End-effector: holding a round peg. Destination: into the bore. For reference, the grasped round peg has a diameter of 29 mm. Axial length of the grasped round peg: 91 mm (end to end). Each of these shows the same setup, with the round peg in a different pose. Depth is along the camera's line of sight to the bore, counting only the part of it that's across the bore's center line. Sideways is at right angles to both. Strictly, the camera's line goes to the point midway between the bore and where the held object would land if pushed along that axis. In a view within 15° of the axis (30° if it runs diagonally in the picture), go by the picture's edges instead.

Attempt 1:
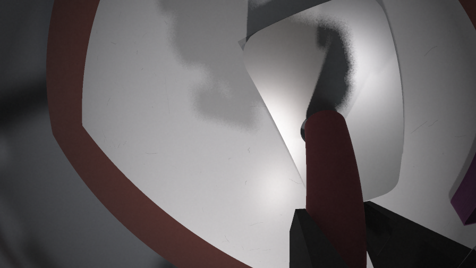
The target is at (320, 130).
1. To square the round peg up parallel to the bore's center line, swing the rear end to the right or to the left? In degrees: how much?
6 deg right
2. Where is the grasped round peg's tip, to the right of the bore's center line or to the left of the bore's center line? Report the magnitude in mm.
4 mm right
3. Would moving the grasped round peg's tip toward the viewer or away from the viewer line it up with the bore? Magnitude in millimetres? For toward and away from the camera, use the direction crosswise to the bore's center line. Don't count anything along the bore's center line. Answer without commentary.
6 mm away

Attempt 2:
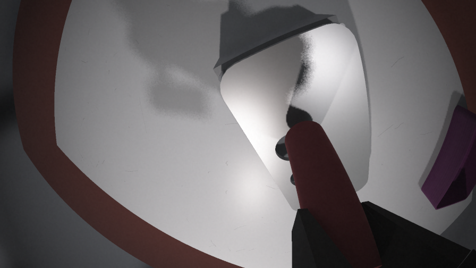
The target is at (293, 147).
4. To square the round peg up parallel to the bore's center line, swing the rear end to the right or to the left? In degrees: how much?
0 deg
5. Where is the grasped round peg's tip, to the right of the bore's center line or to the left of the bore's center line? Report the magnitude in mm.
11 mm right
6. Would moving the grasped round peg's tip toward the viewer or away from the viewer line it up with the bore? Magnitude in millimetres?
15 mm away

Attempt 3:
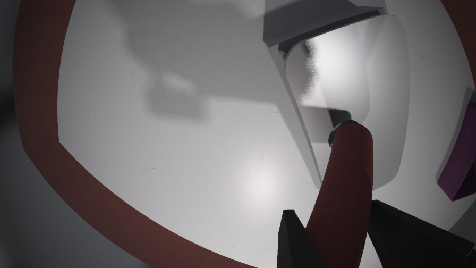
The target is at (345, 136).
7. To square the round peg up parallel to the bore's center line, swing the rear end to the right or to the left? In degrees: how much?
23 deg right
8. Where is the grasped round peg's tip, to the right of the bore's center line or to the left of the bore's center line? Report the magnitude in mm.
3 mm right
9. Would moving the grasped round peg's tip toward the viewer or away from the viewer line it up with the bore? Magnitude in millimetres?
5 mm away

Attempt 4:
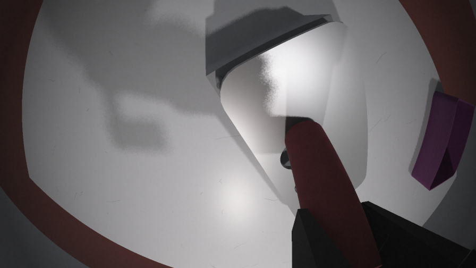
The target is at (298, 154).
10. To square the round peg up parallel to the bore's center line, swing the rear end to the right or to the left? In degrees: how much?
11 deg right
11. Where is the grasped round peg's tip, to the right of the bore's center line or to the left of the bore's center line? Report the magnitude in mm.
11 mm right
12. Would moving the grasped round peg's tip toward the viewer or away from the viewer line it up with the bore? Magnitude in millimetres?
12 mm away

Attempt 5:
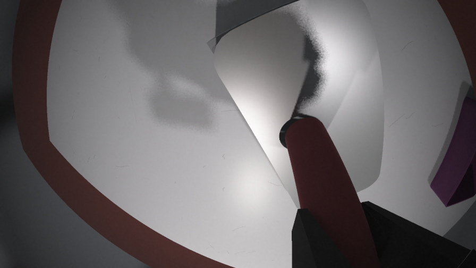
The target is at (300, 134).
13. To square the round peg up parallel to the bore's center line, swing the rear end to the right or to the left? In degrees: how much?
1 deg right
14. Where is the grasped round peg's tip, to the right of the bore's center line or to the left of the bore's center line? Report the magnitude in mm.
3 mm right

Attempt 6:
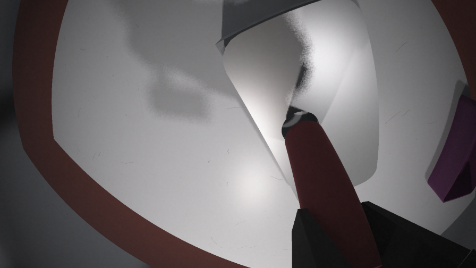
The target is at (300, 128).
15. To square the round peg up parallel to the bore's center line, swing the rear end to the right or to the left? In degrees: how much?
0 deg
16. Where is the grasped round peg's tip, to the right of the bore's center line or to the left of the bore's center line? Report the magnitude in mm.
0 mm
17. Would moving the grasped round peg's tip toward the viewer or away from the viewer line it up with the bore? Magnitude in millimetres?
0 mm

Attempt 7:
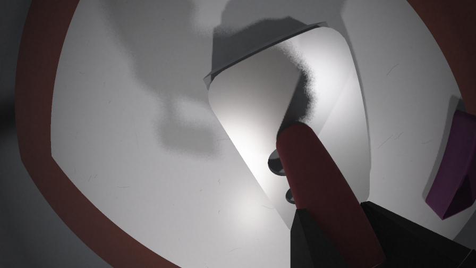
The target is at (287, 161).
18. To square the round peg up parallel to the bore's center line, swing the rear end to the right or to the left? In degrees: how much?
2 deg left
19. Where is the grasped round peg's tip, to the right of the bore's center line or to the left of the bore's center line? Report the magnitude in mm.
11 mm right
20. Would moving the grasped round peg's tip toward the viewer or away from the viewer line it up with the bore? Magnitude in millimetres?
15 mm away

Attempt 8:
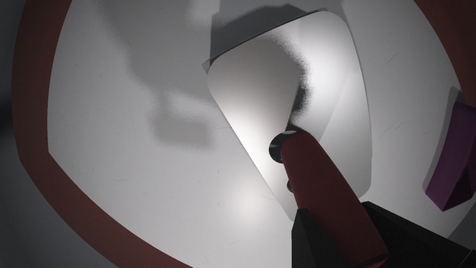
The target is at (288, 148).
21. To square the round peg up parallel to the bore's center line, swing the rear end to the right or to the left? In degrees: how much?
2 deg left
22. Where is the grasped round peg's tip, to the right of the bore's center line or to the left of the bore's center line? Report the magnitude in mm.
7 mm right
